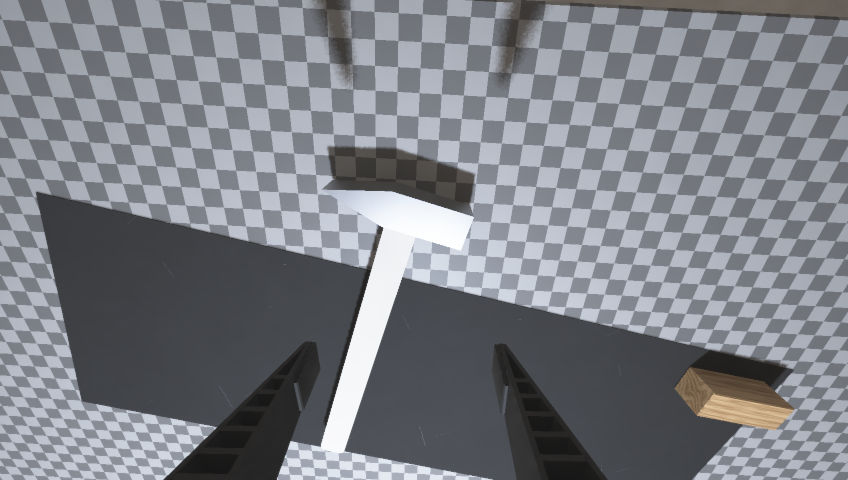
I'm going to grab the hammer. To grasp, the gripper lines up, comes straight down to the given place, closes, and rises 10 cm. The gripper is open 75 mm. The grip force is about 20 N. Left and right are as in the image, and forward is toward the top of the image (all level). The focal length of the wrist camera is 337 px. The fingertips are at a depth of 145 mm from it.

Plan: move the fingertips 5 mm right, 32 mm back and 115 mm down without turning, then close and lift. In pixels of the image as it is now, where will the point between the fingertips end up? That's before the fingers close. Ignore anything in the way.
(424, 281)

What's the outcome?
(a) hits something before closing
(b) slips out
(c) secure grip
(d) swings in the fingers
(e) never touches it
a

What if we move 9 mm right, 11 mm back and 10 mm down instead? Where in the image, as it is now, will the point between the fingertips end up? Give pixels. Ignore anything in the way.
(426, 359)

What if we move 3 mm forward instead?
(405, 350)
